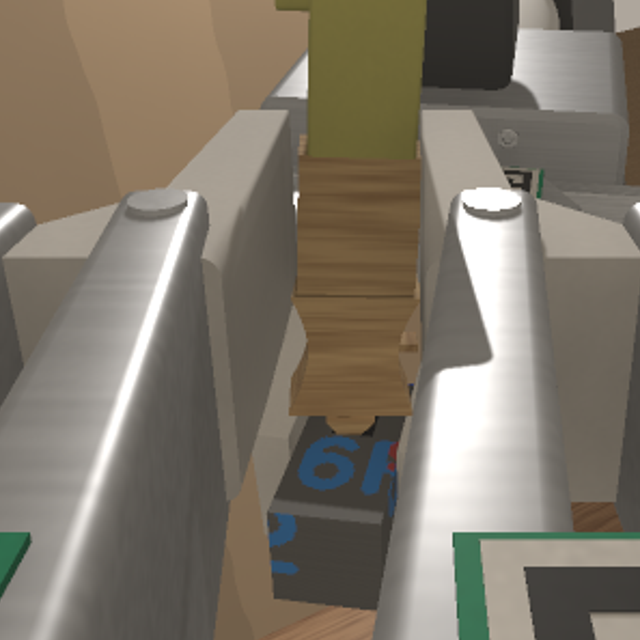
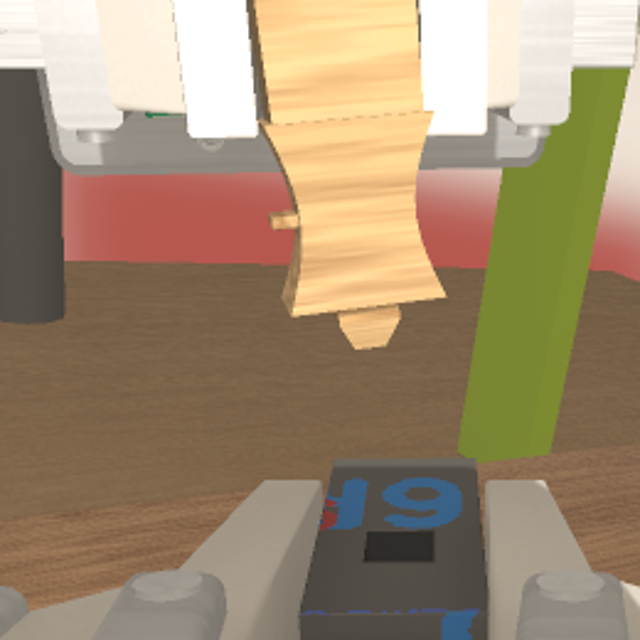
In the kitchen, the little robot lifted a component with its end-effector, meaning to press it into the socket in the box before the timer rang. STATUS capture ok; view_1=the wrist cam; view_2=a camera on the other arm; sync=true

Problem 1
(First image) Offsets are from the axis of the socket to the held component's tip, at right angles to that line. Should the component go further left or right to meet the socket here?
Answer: right

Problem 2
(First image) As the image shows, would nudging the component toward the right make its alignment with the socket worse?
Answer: No

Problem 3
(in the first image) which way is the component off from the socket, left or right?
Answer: left

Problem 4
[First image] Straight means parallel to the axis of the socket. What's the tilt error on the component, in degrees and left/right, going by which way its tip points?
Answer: 4° left

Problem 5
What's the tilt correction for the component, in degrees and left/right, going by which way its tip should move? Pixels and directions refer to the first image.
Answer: 4° right

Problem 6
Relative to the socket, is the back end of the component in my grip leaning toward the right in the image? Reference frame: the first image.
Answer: Yes

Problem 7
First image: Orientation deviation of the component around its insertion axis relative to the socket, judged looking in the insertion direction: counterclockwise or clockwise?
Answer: counterclockwise

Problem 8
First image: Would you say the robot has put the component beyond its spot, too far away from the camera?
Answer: No

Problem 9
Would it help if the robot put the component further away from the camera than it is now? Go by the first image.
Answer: Yes
